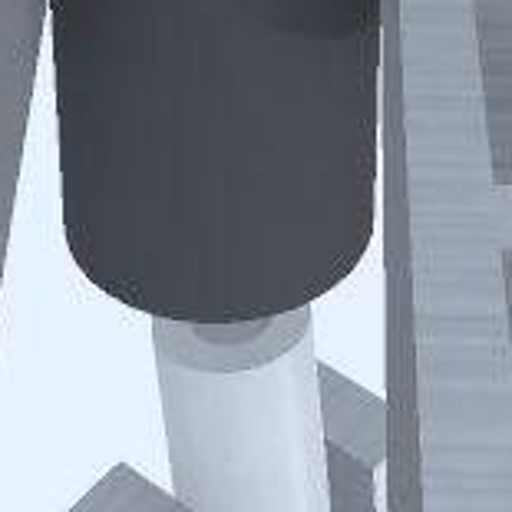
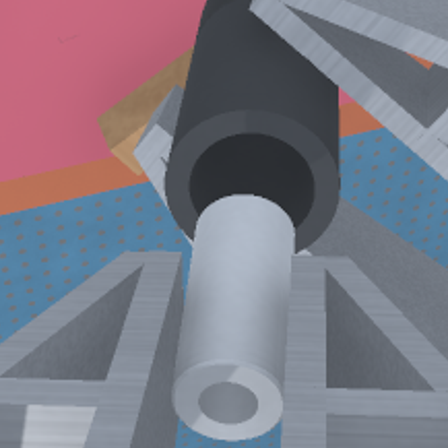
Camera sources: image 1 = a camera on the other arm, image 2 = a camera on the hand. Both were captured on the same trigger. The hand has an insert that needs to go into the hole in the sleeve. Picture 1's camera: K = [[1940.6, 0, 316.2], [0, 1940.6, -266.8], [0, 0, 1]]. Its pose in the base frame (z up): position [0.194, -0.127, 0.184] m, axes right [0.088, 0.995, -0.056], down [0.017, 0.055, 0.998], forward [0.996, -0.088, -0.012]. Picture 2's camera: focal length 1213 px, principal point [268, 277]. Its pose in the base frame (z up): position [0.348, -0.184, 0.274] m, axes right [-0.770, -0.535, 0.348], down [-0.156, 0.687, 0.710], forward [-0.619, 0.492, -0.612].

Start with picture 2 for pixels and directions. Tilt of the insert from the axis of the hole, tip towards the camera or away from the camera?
Towards
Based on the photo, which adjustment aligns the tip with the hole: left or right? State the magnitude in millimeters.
0 mm
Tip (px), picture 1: [231, 317]
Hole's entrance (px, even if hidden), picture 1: [219, 212]
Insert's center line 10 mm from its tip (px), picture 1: [249, 474]
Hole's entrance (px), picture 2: [252, 189]
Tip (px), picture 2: [245, 234]
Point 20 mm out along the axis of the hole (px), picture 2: [237, 331]
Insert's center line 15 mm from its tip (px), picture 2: [232, 366]
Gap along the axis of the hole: 6 mm
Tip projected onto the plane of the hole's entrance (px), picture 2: [249, 194]
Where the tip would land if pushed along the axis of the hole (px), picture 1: [230, 214]
